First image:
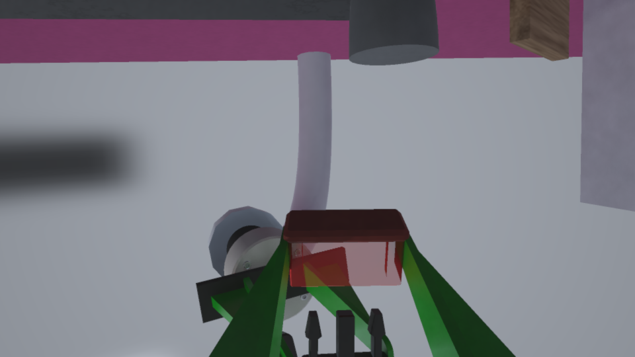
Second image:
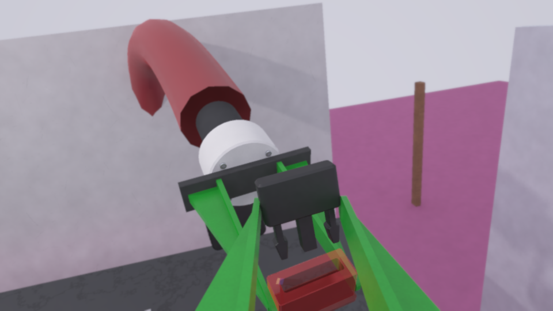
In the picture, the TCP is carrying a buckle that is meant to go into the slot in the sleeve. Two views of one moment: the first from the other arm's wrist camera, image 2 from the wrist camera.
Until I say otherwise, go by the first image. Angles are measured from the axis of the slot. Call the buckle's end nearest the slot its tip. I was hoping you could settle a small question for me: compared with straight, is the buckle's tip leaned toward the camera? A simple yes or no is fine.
No
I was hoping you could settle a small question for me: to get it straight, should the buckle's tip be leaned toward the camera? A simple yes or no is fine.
Yes
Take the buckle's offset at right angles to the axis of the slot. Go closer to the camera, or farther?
Farther.
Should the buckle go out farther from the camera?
Yes
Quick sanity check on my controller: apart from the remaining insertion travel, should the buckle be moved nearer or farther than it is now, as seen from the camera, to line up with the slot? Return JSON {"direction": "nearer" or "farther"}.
{"direction": "farther"}
